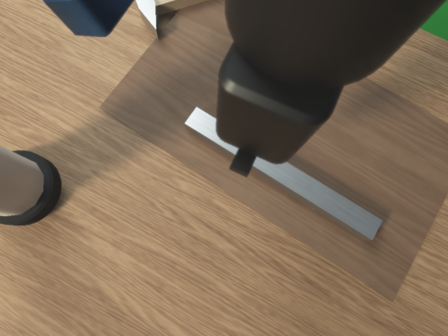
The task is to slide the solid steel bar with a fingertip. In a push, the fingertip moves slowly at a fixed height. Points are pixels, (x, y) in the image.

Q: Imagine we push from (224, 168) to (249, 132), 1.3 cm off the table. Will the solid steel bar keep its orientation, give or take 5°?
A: No
